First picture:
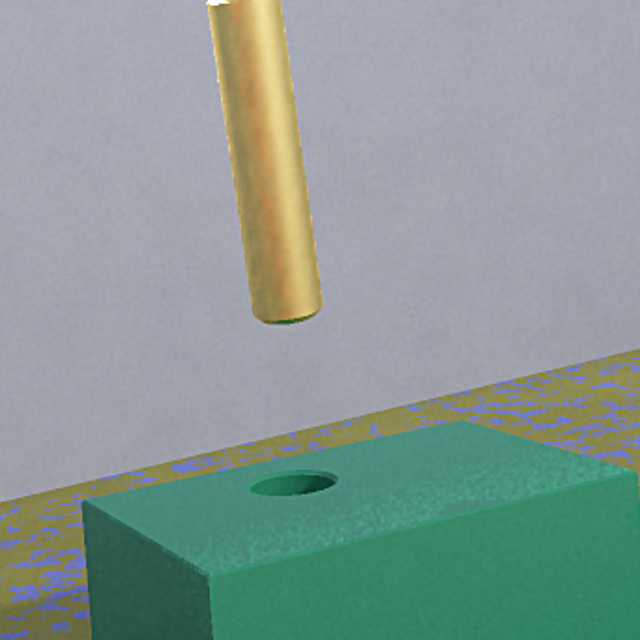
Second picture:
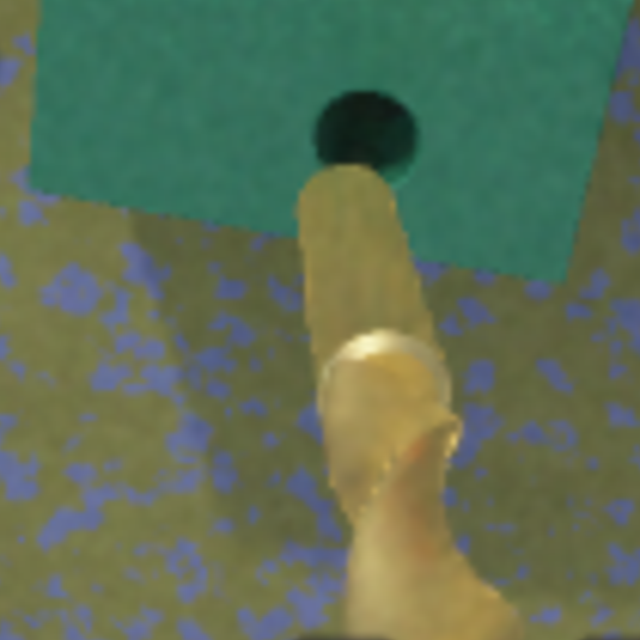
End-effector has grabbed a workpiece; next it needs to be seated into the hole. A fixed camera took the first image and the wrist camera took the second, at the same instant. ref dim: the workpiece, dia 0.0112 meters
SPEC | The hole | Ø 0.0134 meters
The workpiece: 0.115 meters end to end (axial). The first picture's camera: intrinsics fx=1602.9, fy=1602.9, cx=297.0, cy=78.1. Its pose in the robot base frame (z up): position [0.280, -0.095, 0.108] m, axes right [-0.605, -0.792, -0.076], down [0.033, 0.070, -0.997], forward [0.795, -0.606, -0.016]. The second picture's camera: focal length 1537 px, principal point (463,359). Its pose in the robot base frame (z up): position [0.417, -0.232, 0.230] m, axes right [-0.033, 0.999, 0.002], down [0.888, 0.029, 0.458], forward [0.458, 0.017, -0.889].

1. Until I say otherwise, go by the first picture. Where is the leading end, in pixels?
(289,315)

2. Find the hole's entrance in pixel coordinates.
(292,482)

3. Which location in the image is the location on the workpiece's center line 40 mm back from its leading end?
(253,65)

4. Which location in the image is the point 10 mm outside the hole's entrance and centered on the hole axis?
(287,419)

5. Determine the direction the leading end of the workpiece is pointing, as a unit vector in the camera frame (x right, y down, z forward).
[0.14, 0.98, 0.15]

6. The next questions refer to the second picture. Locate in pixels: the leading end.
(345,209)

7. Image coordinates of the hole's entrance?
(366,142)

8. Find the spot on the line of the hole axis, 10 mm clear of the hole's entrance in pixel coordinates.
(361,169)

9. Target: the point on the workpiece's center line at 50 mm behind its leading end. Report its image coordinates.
(383,391)

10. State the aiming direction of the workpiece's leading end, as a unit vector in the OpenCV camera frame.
[-0.13, -0.40, 0.91]

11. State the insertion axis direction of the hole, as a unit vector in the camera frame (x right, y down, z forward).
[0.00, -0.46, 0.89]

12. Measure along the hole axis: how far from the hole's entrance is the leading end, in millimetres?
26 mm

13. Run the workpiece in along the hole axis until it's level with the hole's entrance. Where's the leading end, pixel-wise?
(359,133)

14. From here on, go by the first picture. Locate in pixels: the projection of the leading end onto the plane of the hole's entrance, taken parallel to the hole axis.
(301,482)

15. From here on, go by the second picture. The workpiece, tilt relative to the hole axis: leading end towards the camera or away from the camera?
Away

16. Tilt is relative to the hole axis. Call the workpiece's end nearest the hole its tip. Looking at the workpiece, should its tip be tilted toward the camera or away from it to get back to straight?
toward

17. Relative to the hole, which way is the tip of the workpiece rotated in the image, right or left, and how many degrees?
Left, 6.7 degrees

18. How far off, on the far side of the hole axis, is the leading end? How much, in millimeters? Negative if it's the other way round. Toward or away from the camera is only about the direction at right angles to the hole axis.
-1

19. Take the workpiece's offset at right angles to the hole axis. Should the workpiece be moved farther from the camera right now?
Yes

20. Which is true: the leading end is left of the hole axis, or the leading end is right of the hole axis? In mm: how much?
Left, 1 mm

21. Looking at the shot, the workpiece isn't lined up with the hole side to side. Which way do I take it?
Right

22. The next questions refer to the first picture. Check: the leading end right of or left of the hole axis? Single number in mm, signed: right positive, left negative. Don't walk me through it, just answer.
1

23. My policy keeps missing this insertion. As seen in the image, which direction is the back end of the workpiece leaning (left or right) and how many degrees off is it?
Left, 3.7 degrees
